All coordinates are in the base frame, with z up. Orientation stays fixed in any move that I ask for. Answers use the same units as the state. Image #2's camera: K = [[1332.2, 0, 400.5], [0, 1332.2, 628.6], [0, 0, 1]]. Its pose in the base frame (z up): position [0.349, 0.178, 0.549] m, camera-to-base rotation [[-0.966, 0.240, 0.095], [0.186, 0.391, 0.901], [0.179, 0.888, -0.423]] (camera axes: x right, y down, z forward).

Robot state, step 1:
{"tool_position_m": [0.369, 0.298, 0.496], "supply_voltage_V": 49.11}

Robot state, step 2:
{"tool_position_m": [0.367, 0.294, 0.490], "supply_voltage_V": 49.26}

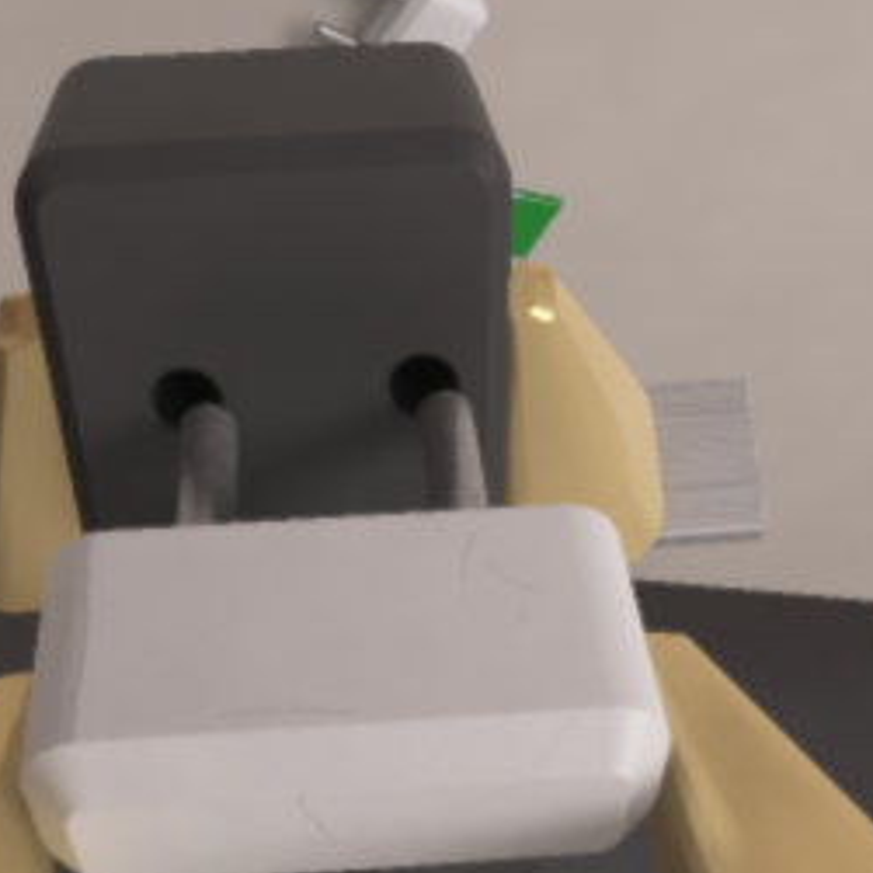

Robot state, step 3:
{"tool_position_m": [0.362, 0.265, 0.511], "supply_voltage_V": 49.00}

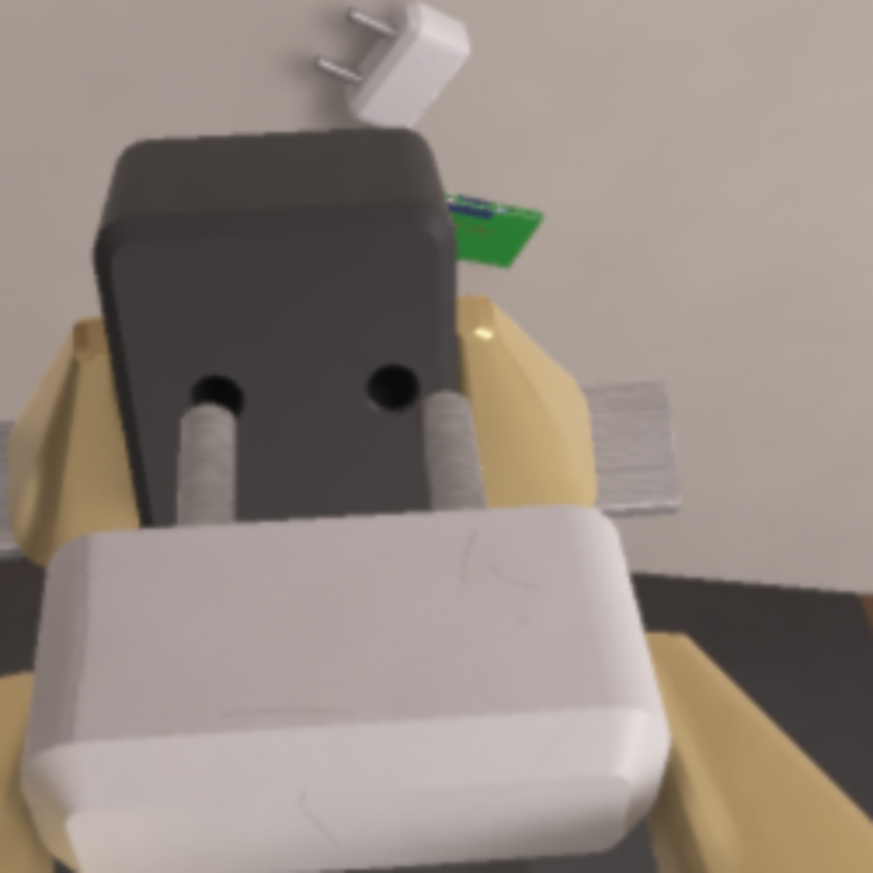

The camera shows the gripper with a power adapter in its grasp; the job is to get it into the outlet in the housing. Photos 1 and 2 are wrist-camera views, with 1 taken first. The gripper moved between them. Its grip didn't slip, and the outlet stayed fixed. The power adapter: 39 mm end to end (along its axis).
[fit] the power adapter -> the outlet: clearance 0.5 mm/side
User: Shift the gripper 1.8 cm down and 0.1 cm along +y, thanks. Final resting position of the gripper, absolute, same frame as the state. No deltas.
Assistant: [0.362, 0.266, 0.493]
